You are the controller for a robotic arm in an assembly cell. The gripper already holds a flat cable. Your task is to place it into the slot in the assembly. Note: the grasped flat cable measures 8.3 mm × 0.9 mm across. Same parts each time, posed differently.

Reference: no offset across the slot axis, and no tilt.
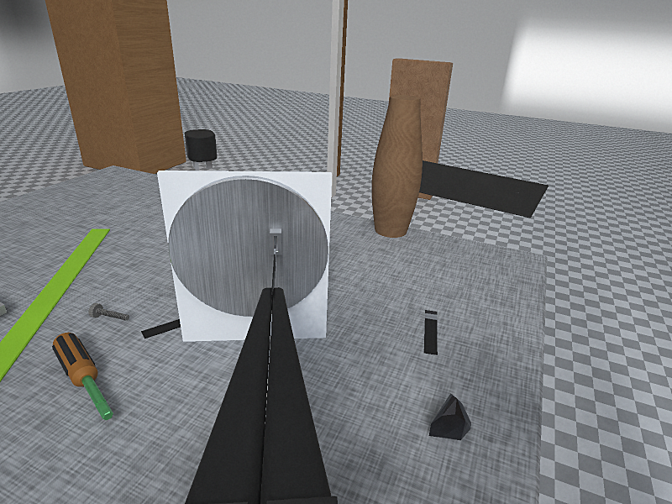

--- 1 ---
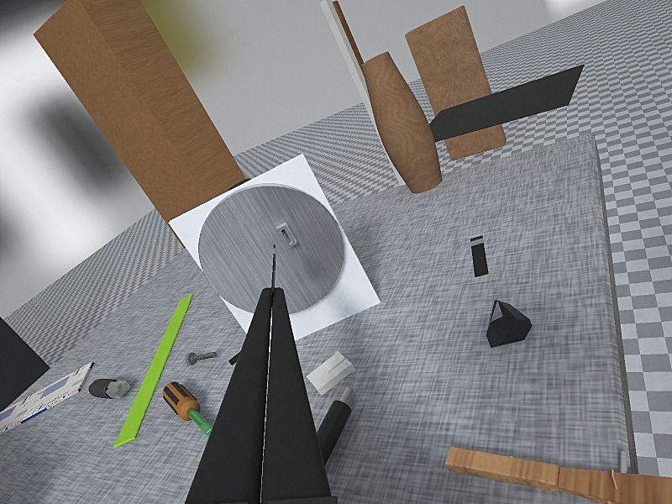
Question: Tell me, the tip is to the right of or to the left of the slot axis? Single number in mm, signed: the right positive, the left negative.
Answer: -5.3
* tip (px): (274, 251)
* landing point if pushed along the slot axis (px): (278, 231)
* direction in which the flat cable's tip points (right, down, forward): [-0.09, -0.48, 0.87]
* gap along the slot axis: 28.1 mm

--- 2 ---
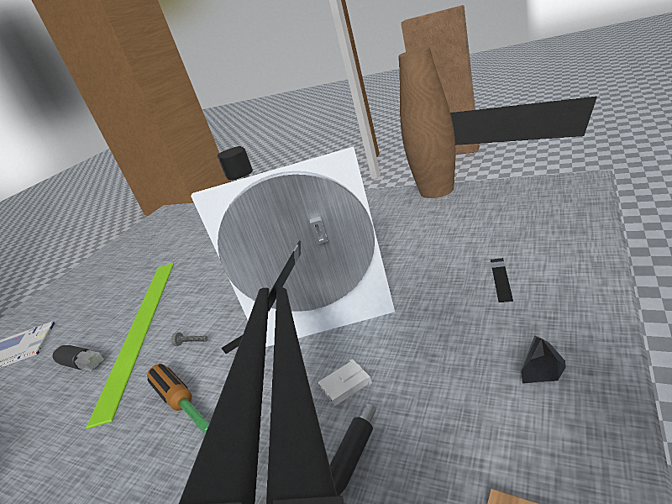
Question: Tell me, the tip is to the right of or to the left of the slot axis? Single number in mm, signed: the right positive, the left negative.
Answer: -10.7
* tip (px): (300, 247)
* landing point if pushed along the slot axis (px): (299, 236)
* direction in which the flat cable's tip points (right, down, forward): [0.24, -0.54, 0.81]
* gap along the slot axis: 12.4 mm

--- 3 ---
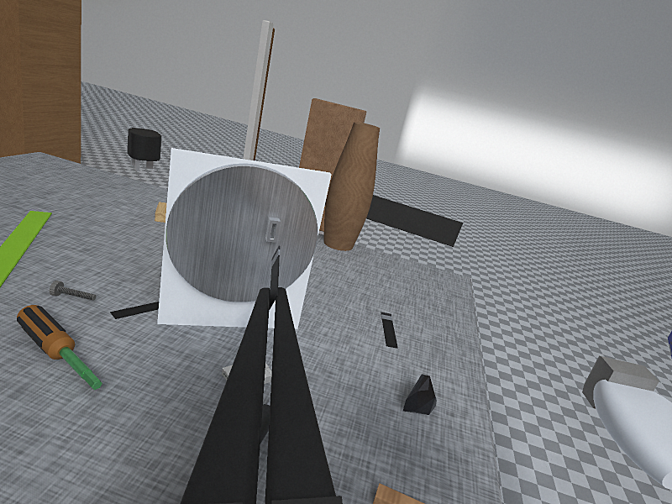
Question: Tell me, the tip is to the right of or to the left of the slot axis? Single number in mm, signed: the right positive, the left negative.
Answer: -2.4
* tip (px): (276, 252)
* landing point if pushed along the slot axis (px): (268, 231)
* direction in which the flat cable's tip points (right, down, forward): [-0.09, -0.47, 0.88]
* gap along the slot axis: 29.2 mm

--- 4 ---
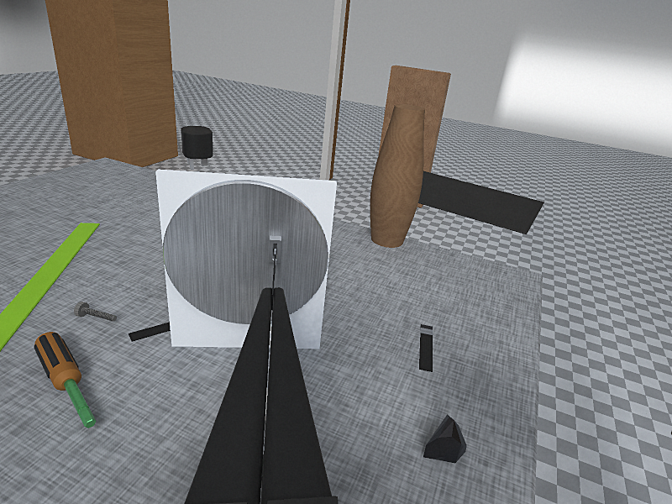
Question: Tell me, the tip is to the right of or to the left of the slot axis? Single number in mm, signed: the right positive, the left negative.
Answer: 0.3
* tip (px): (275, 252)
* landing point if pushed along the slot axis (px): (275, 251)
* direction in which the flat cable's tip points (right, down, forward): [-0.09, -0.47, 0.88]
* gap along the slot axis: 0.6 mm

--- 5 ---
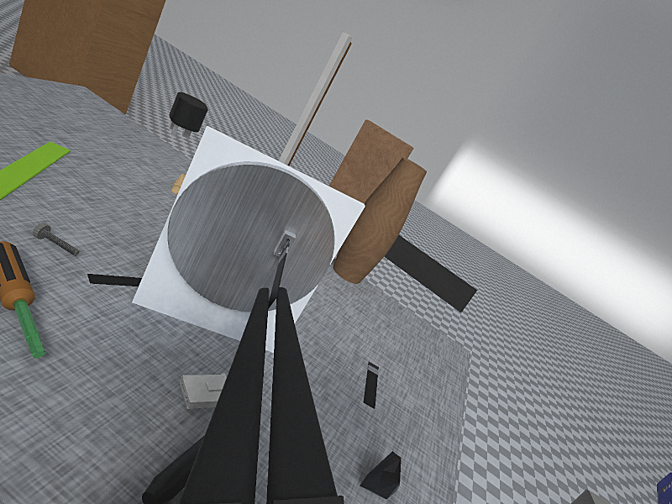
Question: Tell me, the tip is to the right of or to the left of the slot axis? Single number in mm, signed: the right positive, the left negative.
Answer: 0.2
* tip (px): (285, 248)
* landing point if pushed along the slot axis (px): (285, 246)
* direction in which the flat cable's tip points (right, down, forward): [0.03, -0.52, 0.85]
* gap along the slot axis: 2.6 mm

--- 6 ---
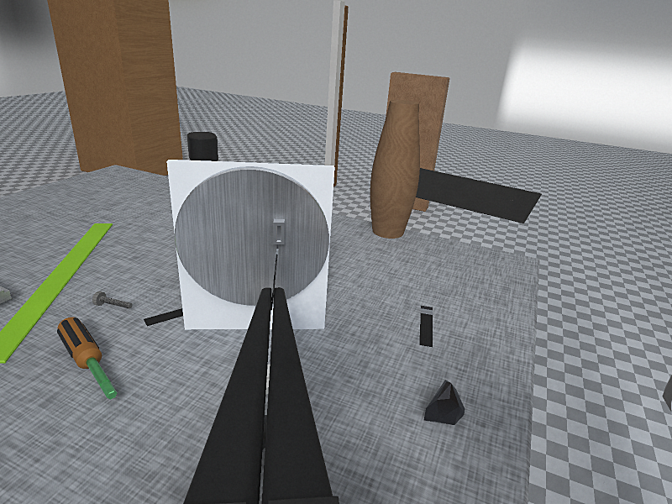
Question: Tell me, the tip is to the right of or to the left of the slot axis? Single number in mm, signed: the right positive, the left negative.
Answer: -0.6
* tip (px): (276, 252)
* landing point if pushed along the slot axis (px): (277, 236)
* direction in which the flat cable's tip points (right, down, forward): [-0.07, -0.47, 0.88]
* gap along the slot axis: 19.9 mm

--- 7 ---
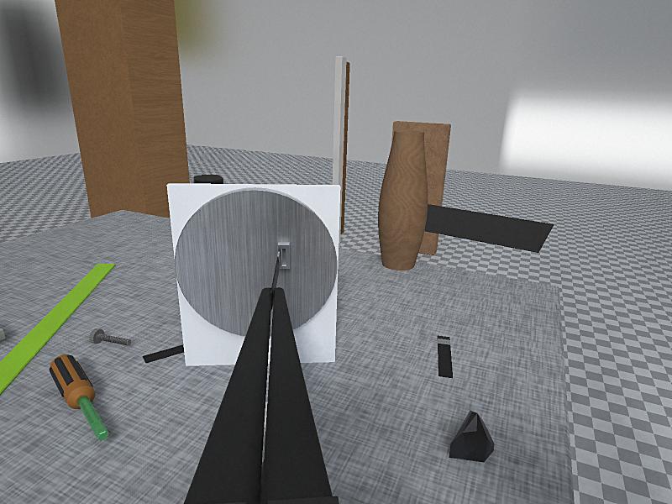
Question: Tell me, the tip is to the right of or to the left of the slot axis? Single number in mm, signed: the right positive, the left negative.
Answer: -2.2
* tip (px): (279, 255)
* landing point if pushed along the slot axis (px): (279, 253)
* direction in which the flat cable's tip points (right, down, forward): [-0.03, -0.43, 0.90]
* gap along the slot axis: 2.1 mm
